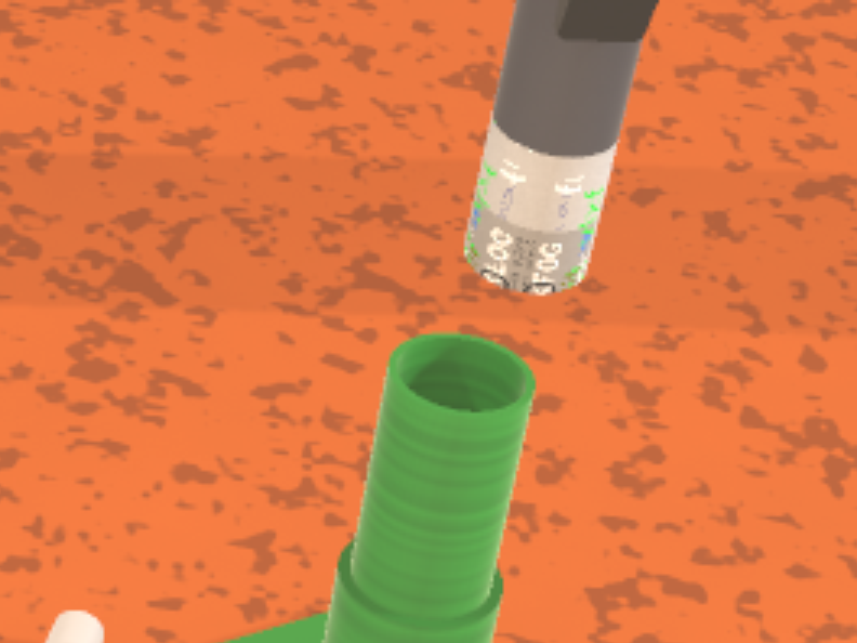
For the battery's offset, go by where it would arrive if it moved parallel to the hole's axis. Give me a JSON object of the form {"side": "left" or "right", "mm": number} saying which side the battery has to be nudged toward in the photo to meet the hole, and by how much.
{"side": "left", "mm": 5.7}
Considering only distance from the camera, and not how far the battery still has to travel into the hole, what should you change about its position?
Move it closer to the camera
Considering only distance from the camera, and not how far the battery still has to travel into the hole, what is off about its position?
It is too far from the camera
